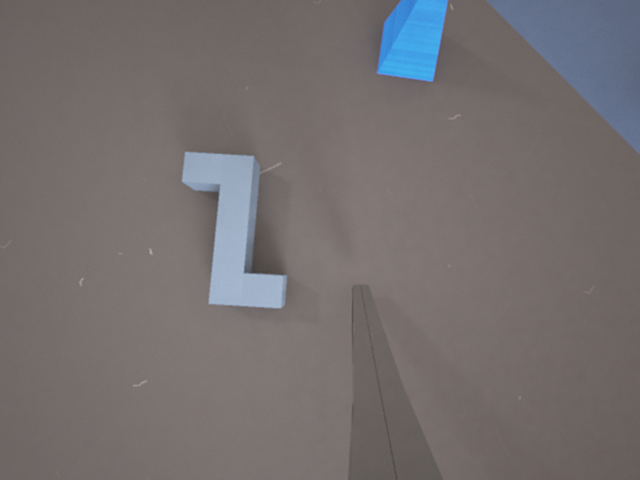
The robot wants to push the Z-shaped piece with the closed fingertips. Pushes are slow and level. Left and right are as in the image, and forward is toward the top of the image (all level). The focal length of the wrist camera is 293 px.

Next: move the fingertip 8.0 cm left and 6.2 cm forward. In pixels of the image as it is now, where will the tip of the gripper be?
(221, 180)

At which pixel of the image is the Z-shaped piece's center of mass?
(236, 230)

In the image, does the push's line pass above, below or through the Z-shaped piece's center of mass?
Above it

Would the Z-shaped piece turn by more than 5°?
Yes.
